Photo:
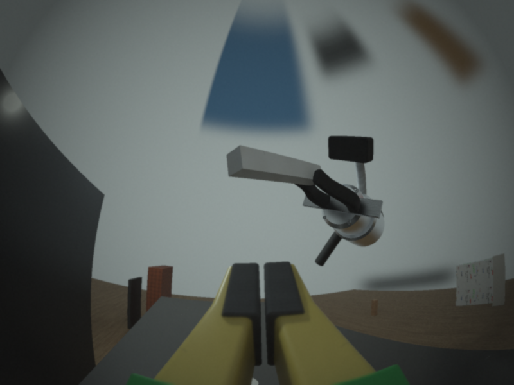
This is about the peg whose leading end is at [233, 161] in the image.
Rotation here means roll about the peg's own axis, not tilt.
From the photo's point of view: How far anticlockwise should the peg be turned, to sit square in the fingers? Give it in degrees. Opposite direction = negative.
-19
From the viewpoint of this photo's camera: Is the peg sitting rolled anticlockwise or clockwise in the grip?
Anticlockwise
